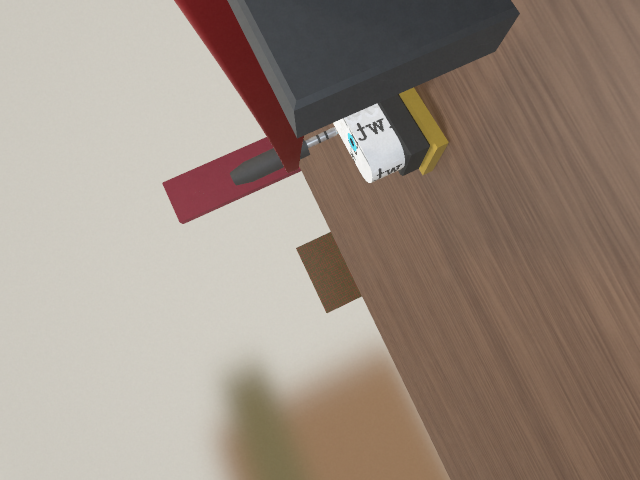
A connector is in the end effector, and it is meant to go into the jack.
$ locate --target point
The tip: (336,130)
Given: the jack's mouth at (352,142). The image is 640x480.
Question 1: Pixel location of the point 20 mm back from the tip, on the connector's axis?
(292,151)

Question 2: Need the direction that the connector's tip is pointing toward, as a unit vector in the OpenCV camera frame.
[0.90, -0.43, 0.00]

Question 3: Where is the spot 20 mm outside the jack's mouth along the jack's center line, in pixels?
(309,161)

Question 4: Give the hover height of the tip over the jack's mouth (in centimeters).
0.5 cm

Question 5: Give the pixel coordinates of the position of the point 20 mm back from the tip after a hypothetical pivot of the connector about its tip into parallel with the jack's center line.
(292,150)

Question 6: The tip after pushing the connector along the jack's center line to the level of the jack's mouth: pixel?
(346,126)

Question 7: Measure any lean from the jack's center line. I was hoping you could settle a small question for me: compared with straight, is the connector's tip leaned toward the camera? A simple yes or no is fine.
Yes

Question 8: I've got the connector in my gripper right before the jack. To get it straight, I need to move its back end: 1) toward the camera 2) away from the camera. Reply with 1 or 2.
1

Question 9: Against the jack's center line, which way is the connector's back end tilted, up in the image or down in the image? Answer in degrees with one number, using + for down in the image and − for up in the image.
1
